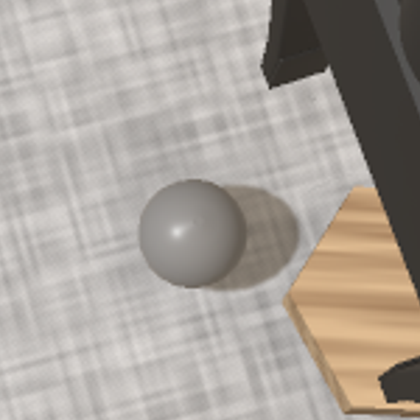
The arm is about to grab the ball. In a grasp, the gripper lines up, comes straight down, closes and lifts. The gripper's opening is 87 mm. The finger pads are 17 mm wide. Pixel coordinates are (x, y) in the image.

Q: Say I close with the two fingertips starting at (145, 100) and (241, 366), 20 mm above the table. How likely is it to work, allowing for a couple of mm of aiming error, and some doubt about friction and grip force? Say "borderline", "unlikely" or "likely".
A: likely
